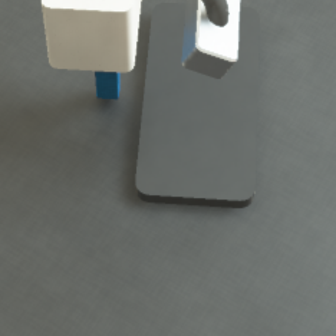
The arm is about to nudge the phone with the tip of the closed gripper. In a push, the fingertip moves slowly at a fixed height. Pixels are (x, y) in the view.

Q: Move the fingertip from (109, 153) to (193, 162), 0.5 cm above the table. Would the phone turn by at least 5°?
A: Yes

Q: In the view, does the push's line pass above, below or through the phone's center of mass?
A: Below it

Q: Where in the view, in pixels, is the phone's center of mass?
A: (200, 99)

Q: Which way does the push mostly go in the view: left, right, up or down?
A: right
